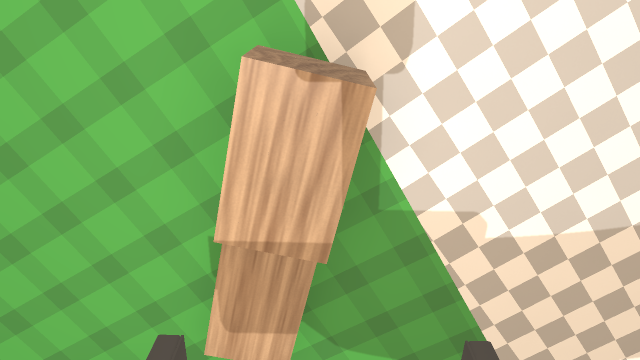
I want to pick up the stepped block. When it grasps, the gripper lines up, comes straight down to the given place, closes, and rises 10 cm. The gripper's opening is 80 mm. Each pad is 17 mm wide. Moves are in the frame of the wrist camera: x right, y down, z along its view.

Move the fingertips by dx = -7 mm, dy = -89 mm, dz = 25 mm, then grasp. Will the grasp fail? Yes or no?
No
